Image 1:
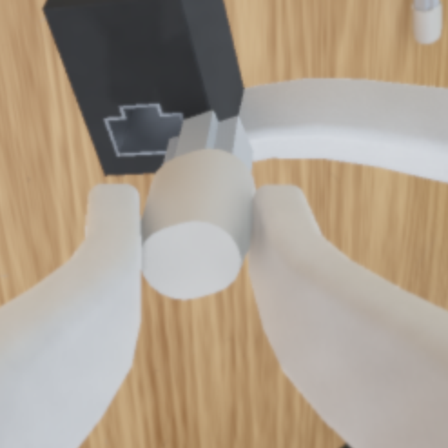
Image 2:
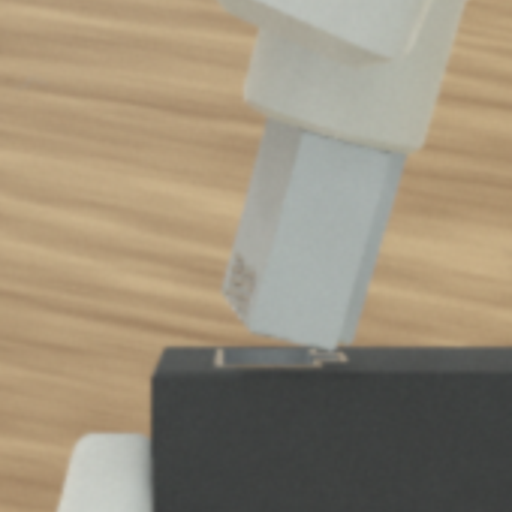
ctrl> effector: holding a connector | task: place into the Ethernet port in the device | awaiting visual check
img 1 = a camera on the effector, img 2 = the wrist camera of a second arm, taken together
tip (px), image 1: [211, 144]
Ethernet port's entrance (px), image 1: [148, 134]
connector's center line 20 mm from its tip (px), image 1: [199, 206]
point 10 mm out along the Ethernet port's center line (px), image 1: [136, 176]
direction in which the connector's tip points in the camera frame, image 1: [0.16, -0.50, 0.85]
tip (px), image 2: [275, 322]
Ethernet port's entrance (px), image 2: [267, 357]
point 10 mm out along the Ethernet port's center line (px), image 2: [267, 234]
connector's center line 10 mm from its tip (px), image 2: [310, 193]
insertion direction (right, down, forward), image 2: [0.00, 0.98, 0.17]
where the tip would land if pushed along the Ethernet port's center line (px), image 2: [275, 372]
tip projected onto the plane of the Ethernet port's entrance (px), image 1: [215, 128]
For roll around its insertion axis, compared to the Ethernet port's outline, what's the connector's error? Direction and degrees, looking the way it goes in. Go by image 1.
Counterclockwise 12°
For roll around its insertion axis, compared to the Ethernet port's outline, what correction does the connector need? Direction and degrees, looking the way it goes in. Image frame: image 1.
Clockwise 12°
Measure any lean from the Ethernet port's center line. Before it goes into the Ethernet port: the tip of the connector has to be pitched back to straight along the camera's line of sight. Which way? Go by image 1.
Toward the lens
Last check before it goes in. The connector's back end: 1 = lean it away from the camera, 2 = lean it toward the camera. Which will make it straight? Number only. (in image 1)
1
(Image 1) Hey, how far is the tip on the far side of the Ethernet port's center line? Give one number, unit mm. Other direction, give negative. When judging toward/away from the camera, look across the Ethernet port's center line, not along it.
-5
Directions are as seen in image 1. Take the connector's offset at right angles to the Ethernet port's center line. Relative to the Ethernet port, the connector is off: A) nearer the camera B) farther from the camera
A
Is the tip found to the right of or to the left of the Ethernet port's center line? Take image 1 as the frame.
right
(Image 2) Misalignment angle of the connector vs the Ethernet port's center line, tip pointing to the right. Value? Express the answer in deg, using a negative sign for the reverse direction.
-15
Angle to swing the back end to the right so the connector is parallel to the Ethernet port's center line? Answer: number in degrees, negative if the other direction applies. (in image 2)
-15
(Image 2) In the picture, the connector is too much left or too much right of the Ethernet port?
Too much right
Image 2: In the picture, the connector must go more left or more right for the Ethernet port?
More left
